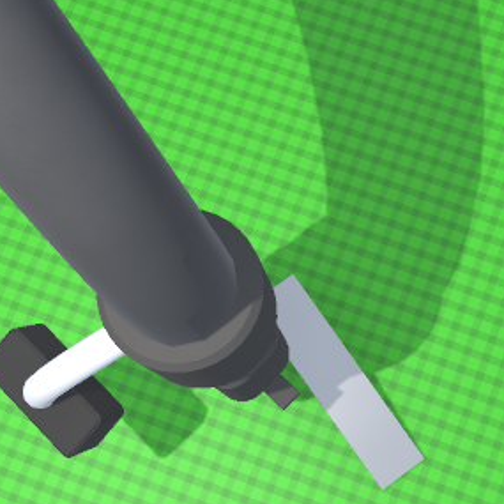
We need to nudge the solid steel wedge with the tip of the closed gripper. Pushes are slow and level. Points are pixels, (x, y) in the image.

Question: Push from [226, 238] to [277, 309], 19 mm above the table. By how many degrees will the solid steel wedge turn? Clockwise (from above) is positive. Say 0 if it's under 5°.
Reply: 0
